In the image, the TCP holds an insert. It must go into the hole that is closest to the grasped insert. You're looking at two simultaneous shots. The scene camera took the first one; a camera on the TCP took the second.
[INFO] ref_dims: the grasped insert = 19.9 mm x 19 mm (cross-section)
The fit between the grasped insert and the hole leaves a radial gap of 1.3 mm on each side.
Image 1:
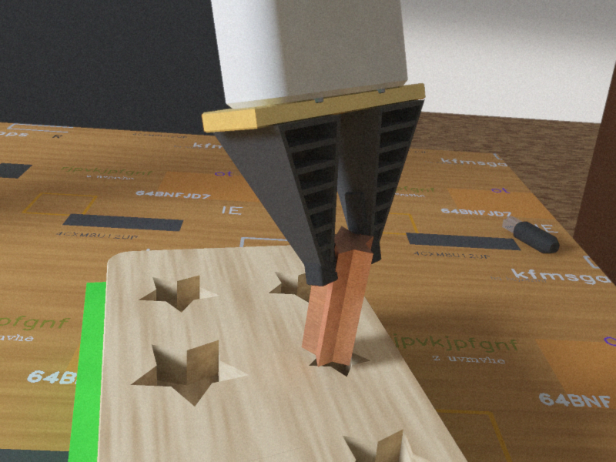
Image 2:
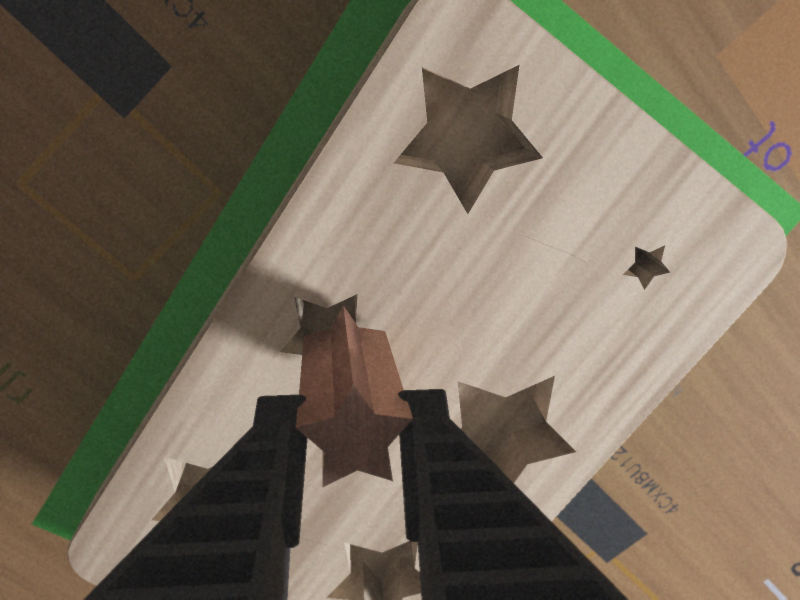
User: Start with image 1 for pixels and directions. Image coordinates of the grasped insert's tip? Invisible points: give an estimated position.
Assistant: [328, 351]
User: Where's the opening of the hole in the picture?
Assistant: [337, 357]
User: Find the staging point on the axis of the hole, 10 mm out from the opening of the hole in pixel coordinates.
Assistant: [339, 335]
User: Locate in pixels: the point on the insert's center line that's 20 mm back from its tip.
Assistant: [336, 309]
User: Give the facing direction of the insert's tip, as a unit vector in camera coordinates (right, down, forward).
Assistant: [-0.14, 0.86, 0.49]
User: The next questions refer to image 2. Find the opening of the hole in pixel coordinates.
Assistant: [328, 334]
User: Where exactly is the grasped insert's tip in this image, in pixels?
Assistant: [345, 345]
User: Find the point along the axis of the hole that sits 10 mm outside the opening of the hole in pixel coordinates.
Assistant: [327, 352]
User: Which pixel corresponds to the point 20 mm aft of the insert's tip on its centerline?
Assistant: [348, 376]
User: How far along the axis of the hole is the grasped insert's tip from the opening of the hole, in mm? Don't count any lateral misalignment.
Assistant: 3.7 mm
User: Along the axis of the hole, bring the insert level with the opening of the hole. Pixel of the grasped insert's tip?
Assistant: [345, 339]
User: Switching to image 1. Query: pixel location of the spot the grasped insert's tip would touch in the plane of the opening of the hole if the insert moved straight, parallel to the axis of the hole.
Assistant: [327, 359]
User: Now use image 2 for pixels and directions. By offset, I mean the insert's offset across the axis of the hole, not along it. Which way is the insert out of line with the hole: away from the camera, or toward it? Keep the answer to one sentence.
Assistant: It is out of line away from the camera.
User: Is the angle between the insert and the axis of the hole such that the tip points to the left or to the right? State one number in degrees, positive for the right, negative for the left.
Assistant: -2
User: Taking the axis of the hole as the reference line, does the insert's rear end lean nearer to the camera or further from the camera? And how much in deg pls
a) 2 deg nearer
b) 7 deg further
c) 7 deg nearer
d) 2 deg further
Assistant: c
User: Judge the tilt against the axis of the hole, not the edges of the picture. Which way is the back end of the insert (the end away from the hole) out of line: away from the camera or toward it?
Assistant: Toward it
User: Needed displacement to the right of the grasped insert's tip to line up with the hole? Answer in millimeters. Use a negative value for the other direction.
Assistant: -4.2
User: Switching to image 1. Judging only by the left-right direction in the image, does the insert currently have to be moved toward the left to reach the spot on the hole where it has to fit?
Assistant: No
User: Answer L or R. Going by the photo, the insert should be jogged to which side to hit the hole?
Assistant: R
